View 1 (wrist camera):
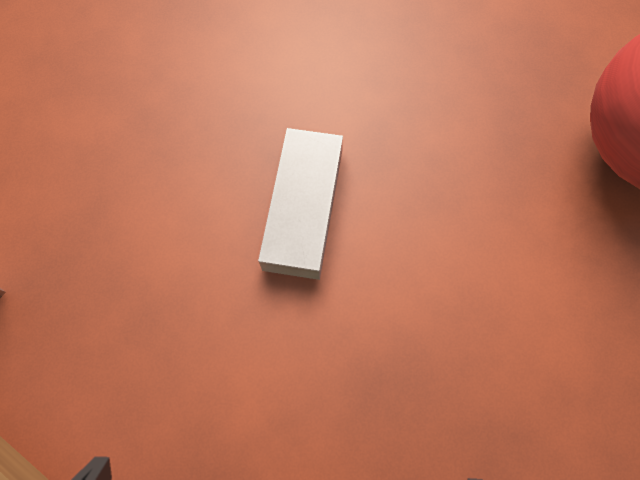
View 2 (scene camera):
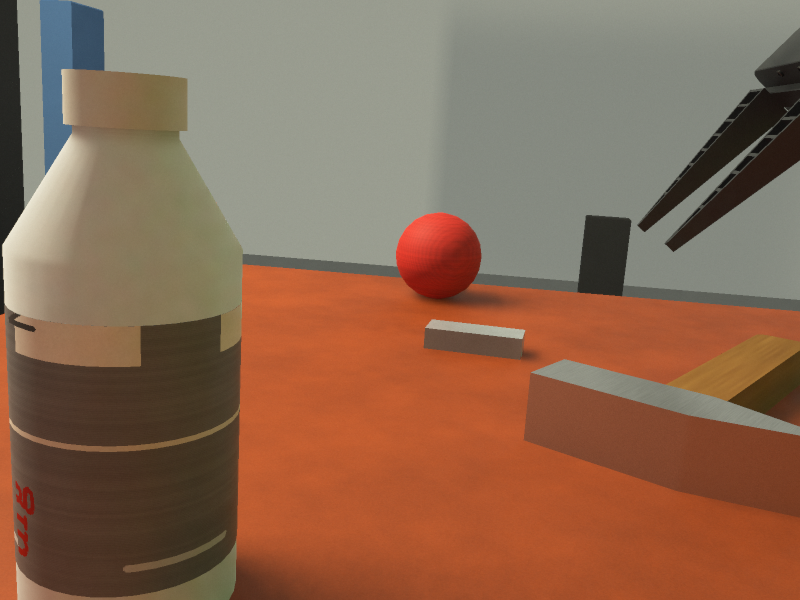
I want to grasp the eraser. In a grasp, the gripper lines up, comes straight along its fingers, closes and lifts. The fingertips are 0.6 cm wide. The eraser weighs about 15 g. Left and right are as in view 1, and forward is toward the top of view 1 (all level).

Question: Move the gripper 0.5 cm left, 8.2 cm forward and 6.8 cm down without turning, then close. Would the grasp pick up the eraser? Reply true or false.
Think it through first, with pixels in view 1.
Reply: Open fingertips: (188, 239) and (396, 248)
Their height above the table: 0.9 cm
Way in: clear.
The fingers overlap it by 0.7 cm from their tips.
Width at the pads: 2.4 cm
Once gripped, the pads press on it about 10° from head-on.
Weight: about 15 g
Center of mass: (303, 202)
The pads can hold that.
Answer: true

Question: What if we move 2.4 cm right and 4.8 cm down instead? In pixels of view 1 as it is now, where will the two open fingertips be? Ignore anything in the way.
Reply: (243, 461) and (508, 477)

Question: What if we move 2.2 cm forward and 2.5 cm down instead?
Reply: (151, 382) and (439, 397)
